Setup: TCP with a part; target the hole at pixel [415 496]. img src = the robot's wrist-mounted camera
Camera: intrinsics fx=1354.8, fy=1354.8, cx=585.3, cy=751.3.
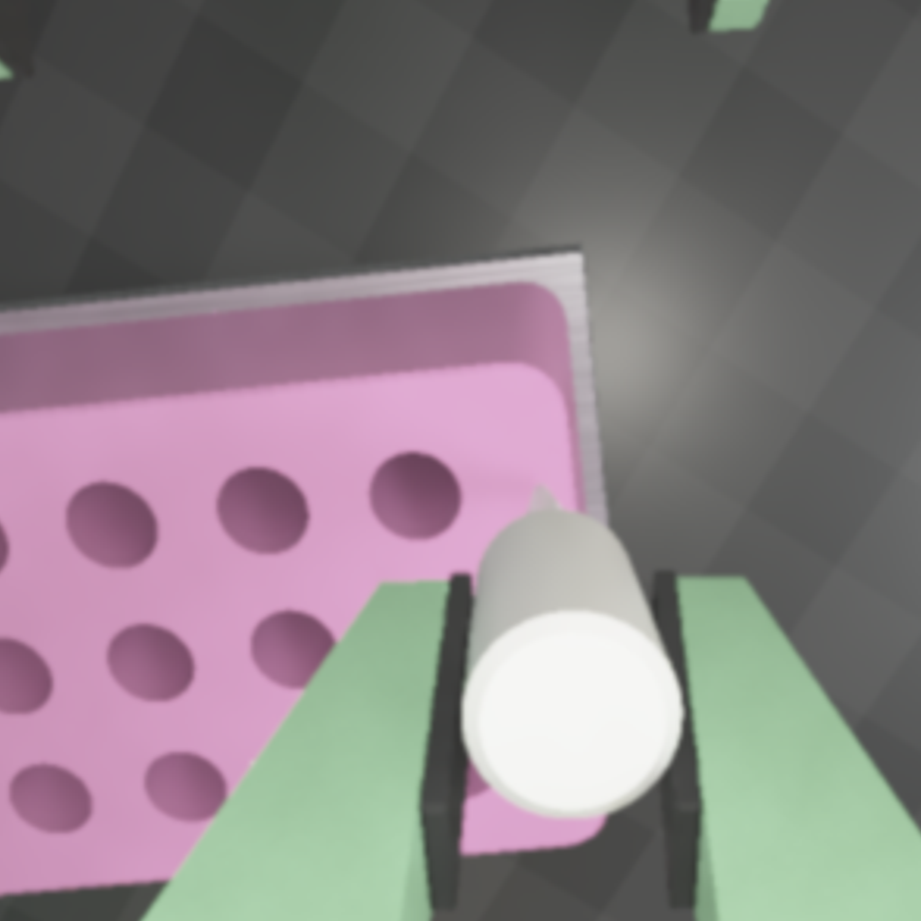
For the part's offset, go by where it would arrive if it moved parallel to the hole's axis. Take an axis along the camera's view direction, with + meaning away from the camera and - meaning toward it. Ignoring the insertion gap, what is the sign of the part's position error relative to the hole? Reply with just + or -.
-
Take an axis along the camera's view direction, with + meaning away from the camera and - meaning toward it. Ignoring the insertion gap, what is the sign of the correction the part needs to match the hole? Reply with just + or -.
+
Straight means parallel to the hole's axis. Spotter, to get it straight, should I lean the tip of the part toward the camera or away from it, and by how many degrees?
Toward the camera, 9.6°
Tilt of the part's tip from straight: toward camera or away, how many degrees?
Away, 9.6°
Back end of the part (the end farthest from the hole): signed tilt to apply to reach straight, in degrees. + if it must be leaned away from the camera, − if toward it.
9.6°
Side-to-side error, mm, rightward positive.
14 mm
